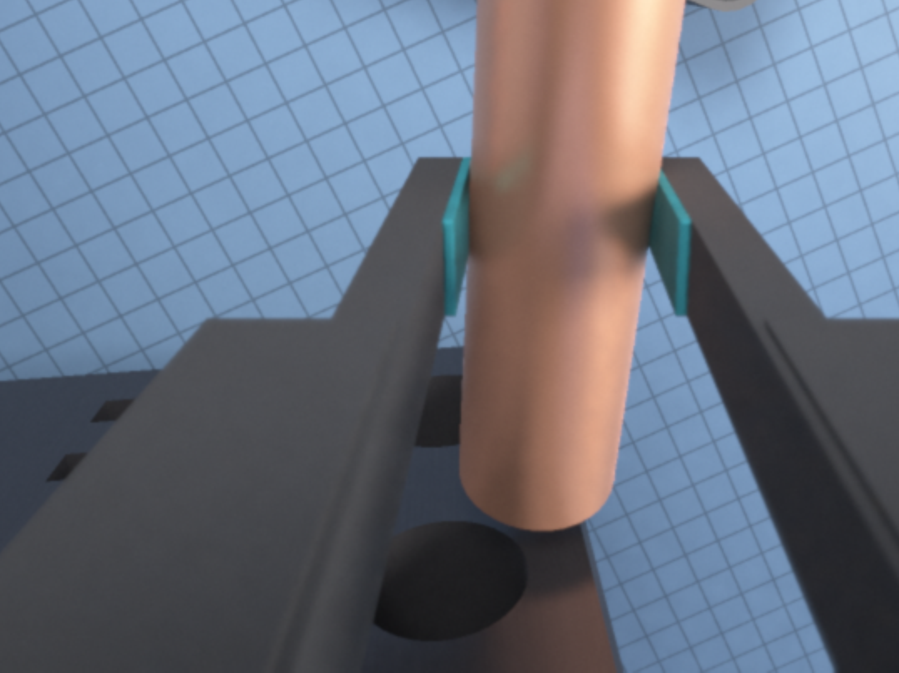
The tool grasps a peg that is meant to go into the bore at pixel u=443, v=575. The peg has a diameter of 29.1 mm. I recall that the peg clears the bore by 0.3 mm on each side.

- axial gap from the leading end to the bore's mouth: 10.2 mm
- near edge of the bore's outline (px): (441, 640)
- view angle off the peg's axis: 45°
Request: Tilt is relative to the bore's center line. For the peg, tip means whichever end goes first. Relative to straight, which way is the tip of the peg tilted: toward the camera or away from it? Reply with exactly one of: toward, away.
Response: away
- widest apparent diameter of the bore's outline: 173 px
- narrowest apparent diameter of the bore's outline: 118 px
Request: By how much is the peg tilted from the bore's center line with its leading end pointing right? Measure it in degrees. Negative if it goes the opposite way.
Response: -5
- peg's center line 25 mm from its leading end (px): (546, 362)
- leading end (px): (536, 467)
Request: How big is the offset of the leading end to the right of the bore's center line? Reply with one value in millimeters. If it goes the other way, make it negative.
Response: 17.9
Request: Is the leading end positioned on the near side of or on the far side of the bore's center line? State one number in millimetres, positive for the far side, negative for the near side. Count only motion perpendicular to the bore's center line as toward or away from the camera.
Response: 14.7
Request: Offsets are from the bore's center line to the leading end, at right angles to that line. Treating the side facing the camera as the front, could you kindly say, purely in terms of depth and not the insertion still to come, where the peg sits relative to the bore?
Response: Behind it
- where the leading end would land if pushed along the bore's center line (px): (538, 514)
